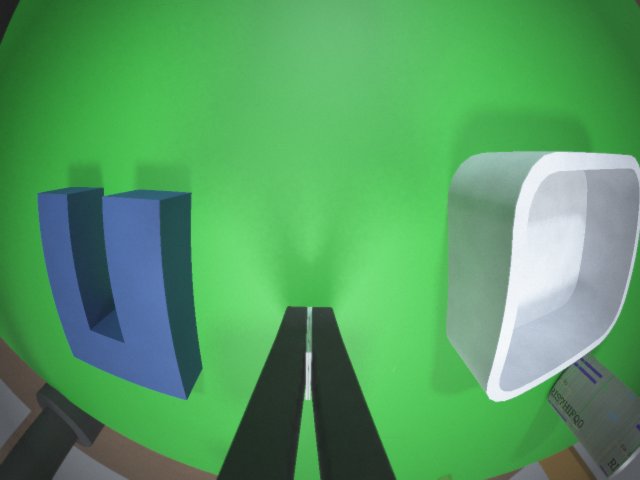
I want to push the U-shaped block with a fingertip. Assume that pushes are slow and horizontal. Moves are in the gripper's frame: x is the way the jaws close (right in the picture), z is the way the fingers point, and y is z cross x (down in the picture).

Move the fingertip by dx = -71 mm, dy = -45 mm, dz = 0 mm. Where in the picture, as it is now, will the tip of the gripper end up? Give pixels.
[146, 224]

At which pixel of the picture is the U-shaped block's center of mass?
[114, 297]

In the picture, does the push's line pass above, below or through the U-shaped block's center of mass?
Above it

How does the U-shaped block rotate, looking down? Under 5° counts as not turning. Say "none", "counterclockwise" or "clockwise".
counterclockwise

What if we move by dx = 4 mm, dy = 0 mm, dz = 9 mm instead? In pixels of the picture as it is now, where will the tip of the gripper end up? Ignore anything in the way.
[317, 319]

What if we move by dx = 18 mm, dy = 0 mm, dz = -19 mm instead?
[355, 358]

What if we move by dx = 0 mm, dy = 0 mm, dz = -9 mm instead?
[308, 343]
